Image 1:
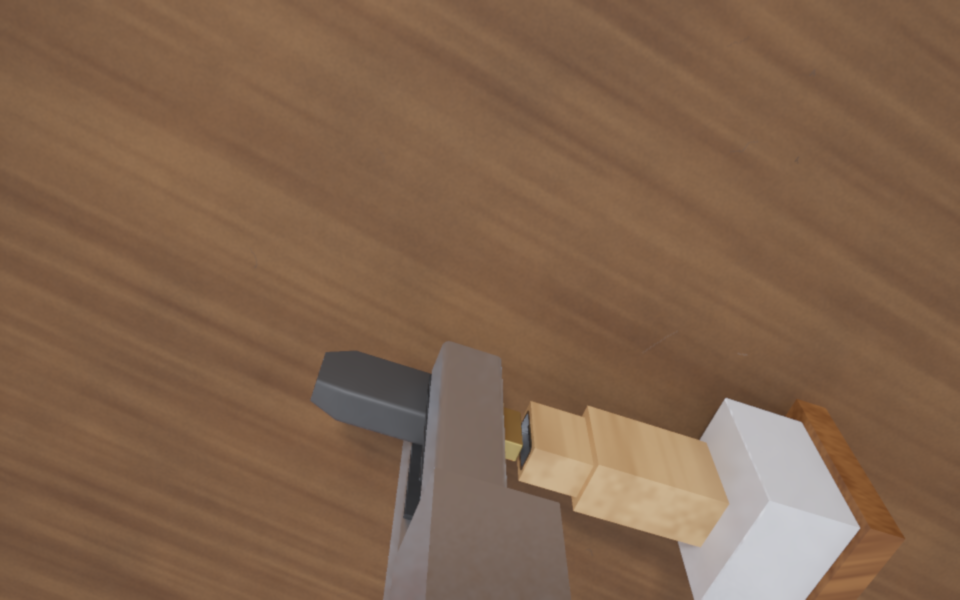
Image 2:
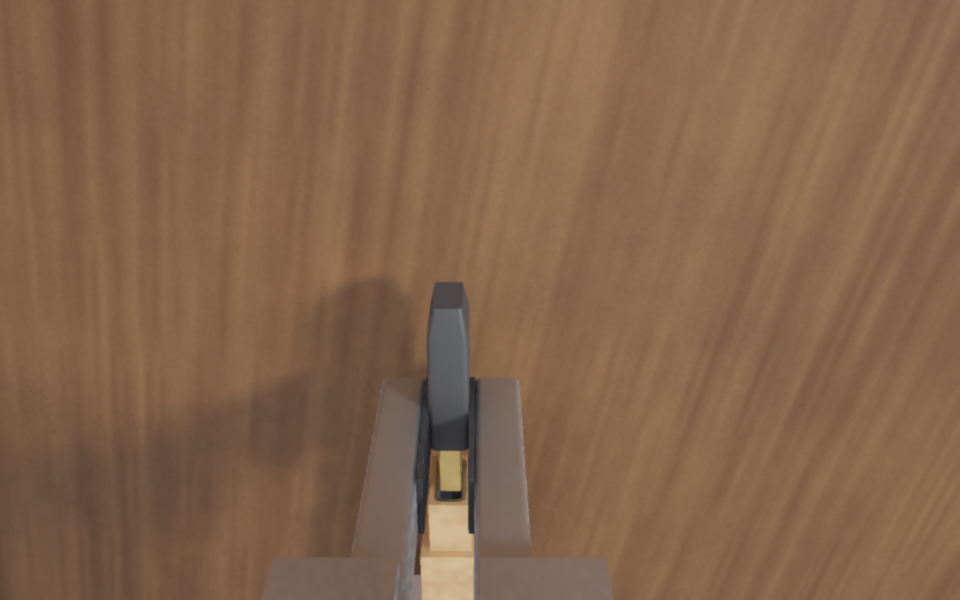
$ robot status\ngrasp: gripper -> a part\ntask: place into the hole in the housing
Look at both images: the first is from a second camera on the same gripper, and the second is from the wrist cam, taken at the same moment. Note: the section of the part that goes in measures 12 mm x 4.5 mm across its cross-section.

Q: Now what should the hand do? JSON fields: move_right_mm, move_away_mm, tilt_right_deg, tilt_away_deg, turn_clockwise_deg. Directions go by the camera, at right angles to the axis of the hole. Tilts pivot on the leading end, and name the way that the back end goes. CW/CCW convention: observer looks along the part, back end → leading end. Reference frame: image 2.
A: {"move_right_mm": -0.1, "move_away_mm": -0.3, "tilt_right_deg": 0, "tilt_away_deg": 0, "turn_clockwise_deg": 0}
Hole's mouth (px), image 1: (524, 439)
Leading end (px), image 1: (518, 436)
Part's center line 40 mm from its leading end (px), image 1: (337, 381)
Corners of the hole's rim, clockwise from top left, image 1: (527, 412), (530, 449), (521, 468), (519, 430)
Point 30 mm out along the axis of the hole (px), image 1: (390, 399)
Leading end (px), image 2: (451, 473)
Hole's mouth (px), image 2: (450, 479)
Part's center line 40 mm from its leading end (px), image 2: (448, 313)
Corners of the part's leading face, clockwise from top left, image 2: (442, 455), (462, 455), (461, 491), (440, 491)
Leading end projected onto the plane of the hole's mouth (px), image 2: (451, 478)
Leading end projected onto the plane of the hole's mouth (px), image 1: (524, 438)
